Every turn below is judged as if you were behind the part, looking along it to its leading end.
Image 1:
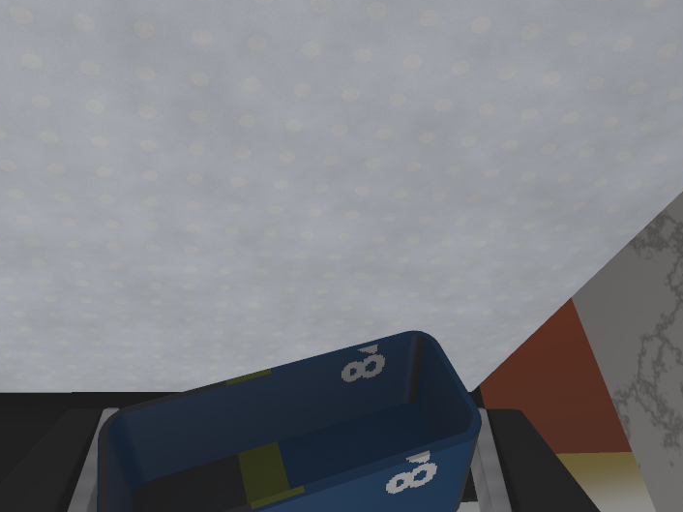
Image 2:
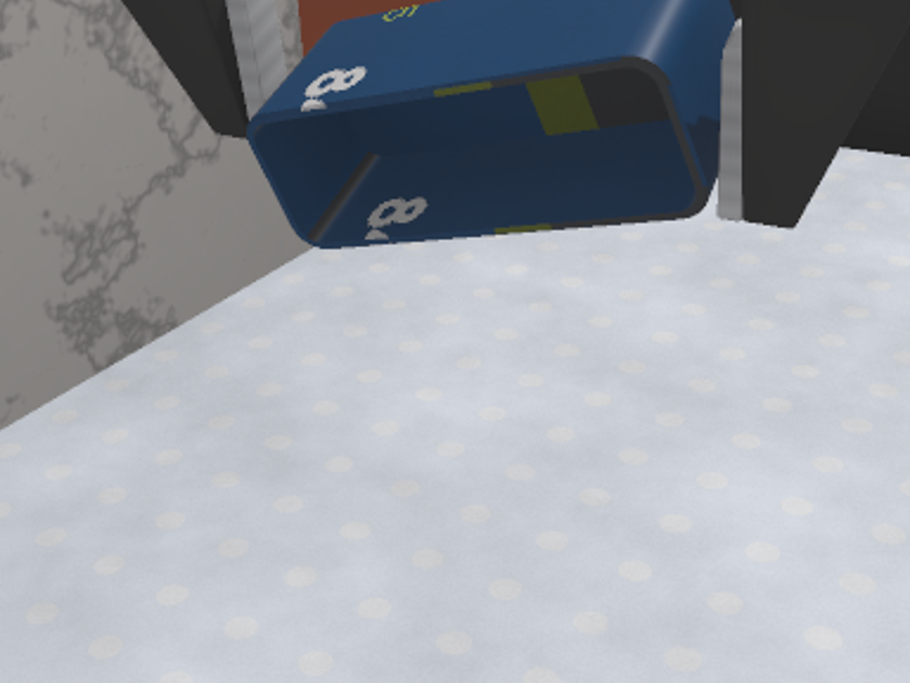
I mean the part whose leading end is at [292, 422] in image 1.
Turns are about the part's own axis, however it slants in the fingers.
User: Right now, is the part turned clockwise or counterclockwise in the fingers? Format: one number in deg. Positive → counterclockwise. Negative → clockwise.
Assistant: -18
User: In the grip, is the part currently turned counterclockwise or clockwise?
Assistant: clockwise
